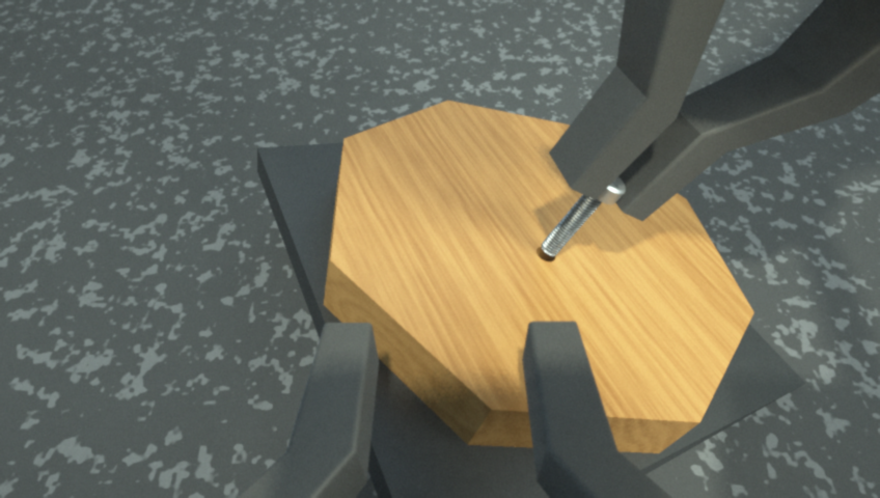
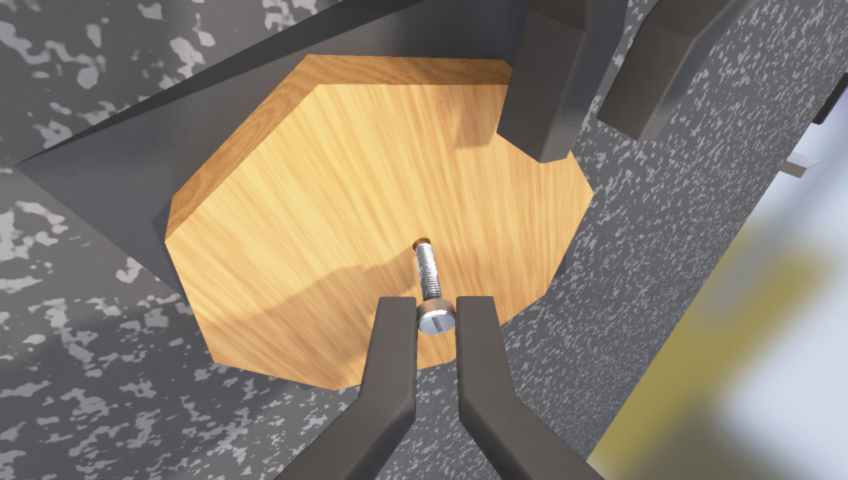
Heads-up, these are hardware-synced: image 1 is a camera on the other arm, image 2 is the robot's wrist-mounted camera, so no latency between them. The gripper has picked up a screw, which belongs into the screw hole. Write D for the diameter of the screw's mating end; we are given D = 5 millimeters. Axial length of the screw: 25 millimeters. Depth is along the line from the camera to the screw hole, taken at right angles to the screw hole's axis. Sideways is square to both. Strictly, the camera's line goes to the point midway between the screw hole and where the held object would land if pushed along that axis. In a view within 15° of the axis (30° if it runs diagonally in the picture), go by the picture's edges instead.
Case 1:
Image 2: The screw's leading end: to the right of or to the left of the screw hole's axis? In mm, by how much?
0 mm
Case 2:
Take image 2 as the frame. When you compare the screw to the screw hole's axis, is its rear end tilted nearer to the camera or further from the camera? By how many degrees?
Nearer, 4 deg
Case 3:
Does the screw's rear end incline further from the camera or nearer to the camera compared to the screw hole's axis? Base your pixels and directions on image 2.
Nearer
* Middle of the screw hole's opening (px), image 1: (546, 254)
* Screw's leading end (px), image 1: (548, 249)
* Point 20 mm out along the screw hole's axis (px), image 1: (578, 198)
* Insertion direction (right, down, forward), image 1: [-0.25, 0.68, 0.69]
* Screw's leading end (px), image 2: (423, 249)
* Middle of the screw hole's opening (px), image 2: (421, 244)
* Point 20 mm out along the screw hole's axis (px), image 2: (446, 297)
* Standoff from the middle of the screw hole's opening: 2 mm
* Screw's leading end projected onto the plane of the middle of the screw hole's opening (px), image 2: (421, 244)
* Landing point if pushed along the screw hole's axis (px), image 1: (545, 254)
